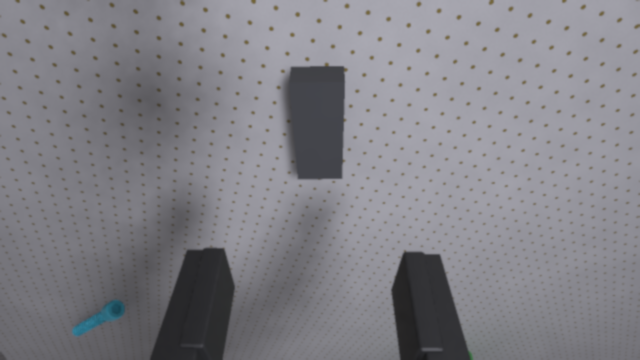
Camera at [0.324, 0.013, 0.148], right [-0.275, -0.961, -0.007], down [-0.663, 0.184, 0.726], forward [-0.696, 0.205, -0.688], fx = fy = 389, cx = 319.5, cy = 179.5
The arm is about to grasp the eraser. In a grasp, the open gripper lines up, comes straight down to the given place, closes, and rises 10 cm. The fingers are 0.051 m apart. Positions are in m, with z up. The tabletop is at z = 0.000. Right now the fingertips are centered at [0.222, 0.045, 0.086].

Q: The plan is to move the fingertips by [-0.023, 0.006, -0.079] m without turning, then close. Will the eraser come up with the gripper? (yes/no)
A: yes

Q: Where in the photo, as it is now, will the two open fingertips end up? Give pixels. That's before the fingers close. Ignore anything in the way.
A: [265, 151] and [369, 154]

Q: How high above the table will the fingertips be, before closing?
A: 0.007 m

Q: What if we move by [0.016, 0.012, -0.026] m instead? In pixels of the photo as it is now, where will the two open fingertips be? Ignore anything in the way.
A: [190, 179] and [344, 182]

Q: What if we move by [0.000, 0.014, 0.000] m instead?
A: [189, 274] and [350, 277]
